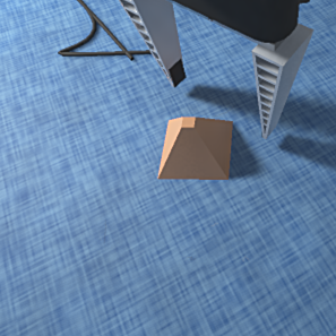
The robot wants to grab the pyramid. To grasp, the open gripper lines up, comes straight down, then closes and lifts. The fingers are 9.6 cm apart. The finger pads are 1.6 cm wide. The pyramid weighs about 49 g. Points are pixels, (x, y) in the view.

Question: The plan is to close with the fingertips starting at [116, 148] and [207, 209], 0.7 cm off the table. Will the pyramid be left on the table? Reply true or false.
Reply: true
